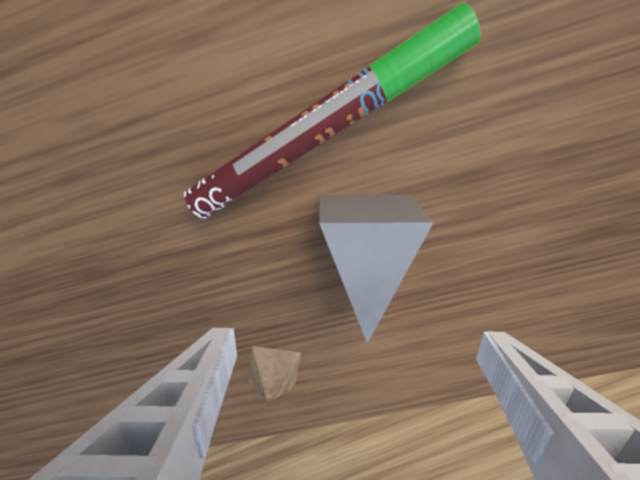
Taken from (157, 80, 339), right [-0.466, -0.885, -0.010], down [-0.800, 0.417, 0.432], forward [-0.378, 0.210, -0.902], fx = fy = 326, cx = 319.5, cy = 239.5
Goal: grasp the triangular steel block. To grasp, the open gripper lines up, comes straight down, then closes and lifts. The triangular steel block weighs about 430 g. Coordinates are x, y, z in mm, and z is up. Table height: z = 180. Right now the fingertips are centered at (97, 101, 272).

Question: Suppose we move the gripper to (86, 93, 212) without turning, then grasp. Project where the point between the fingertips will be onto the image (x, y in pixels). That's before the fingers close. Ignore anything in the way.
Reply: (371, 257)

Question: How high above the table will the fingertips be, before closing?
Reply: 32 mm

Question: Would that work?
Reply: Yes.

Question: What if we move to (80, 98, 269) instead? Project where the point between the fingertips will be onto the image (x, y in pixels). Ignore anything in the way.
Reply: (387, 370)

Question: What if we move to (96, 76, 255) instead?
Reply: (429, 277)

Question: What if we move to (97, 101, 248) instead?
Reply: (350, 291)

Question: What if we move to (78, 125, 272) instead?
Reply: (310, 413)

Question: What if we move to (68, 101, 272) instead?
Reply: (396, 407)

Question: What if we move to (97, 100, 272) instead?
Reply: (359, 343)

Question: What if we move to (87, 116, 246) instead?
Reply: (323, 326)

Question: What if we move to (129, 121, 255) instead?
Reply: (244, 252)
